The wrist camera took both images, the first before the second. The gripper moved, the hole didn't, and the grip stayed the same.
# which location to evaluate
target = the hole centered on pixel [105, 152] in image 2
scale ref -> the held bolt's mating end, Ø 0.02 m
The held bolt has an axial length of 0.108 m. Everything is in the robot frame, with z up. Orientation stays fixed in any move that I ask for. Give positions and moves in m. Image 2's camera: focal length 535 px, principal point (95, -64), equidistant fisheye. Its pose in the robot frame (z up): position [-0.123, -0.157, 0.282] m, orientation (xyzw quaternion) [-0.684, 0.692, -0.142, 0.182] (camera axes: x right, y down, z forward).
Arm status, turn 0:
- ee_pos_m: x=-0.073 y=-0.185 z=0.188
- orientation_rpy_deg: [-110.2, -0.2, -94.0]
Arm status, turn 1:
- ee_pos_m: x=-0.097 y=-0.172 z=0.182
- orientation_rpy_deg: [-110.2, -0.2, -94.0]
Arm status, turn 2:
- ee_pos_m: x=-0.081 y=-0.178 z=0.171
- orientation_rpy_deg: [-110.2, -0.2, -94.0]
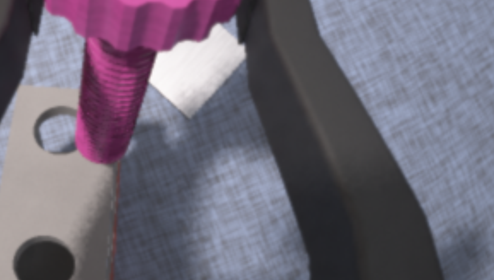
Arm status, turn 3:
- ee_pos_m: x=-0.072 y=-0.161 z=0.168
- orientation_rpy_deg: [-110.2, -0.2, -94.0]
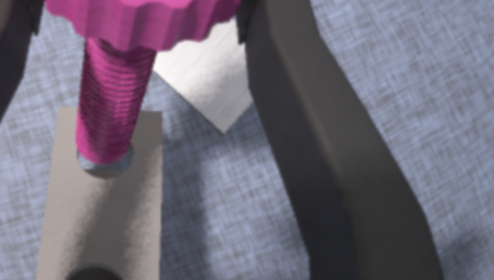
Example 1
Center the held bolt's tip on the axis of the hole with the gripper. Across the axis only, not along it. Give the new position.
x=-0.072 y=-0.162 z=0.168
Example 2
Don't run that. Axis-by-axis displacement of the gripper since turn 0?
x=0.001 y=0.024 z=-0.020
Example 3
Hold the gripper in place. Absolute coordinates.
x=-0.072 y=-0.161 z=0.168
